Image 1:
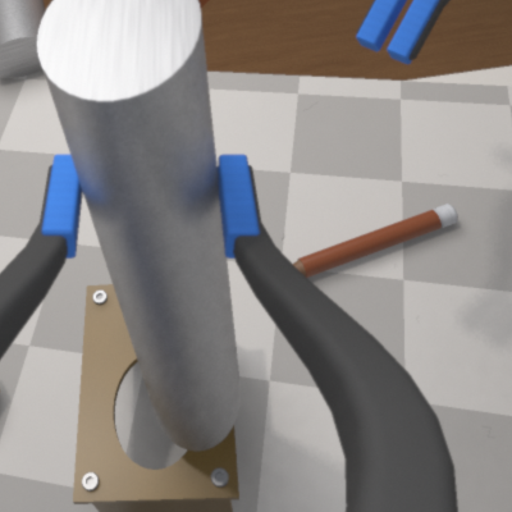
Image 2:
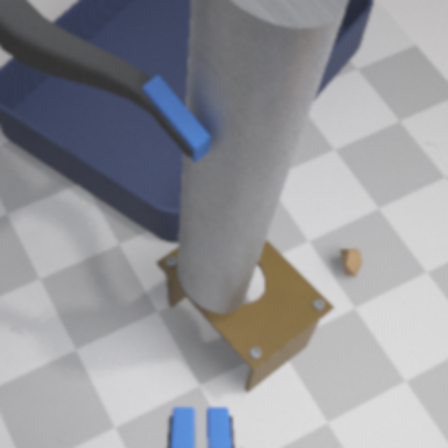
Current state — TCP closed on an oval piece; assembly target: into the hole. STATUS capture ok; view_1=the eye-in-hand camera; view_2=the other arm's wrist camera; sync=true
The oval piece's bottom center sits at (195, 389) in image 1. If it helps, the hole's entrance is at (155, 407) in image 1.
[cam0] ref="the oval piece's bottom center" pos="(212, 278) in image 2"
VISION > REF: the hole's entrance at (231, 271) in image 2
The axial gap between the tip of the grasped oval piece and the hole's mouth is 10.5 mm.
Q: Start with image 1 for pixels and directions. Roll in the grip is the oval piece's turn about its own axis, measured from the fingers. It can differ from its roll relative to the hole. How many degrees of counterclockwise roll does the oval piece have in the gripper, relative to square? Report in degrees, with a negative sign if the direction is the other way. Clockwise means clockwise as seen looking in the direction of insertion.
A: -0.8
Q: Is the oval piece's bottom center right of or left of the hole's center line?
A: right
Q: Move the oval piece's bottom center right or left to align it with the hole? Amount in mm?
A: 14.1 mm left
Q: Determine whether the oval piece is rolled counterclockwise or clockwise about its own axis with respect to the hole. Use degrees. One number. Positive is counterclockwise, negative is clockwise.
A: 0.0
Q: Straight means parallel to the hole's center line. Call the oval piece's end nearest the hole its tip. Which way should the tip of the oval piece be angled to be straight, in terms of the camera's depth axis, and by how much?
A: Away from the camera, 4.6°
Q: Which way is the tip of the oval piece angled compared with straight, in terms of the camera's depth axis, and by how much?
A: Toward the camera, 4.6°
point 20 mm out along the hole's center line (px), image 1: (147, 385)
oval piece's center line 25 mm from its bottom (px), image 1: (188, 352)
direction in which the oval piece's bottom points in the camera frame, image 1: [0.14, 0.68, 0.72]
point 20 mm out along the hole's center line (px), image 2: (234, 248)
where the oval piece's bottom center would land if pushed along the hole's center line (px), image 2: (211, 290)
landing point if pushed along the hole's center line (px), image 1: (198, 400)
